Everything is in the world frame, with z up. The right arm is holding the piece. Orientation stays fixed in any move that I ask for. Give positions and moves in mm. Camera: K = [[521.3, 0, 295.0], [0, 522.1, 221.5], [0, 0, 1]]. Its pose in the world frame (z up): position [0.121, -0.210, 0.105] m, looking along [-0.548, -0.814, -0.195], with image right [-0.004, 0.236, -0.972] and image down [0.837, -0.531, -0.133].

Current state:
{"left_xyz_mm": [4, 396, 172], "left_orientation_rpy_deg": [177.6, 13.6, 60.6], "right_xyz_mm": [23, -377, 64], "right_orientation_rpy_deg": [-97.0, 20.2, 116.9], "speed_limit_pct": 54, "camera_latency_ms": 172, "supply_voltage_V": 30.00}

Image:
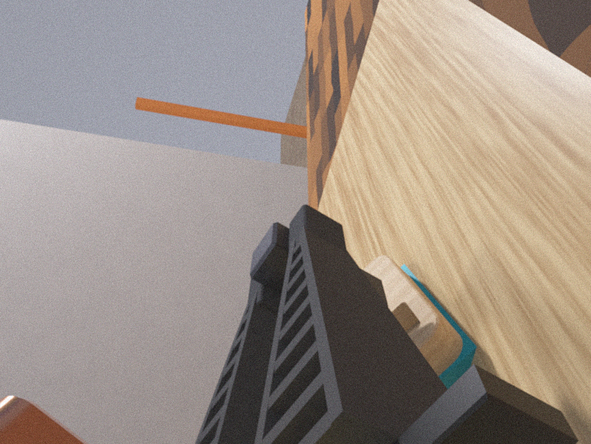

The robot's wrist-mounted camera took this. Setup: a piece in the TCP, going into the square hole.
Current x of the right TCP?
23 mm
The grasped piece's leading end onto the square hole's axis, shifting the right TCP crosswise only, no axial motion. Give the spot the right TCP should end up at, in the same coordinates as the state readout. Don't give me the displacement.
[24, -377, 64]
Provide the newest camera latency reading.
172 ms
